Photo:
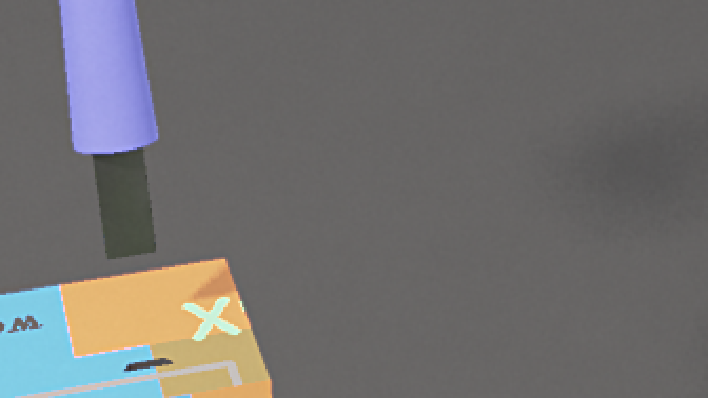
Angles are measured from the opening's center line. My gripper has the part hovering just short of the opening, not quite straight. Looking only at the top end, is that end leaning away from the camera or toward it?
Away from the camera.
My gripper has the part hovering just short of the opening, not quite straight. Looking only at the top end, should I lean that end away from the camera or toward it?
Toward the camera.
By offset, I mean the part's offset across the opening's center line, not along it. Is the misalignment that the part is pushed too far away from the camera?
Yes
